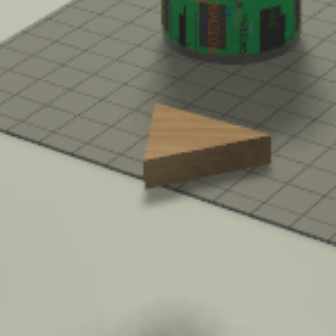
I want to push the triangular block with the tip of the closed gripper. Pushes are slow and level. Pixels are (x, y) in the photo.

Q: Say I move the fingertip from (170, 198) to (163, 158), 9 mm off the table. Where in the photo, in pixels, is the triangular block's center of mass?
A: (190, 146)

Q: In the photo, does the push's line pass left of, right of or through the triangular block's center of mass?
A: Left of it

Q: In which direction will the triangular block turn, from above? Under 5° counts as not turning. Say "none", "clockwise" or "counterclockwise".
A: clockwise
